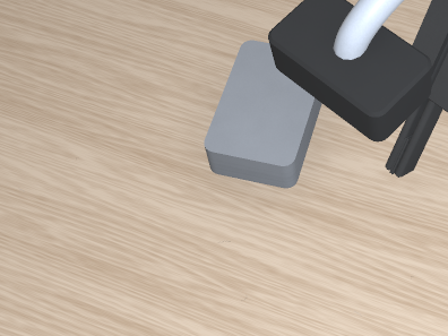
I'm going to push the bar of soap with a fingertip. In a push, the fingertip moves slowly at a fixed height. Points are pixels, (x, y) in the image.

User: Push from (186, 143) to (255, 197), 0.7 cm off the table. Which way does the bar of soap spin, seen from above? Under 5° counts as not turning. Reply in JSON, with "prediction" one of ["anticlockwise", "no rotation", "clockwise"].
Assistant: {"prediction": "anticlockwise"}

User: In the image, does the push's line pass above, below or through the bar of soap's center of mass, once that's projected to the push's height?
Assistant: Below it

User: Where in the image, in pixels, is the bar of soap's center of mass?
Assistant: (268, 112)
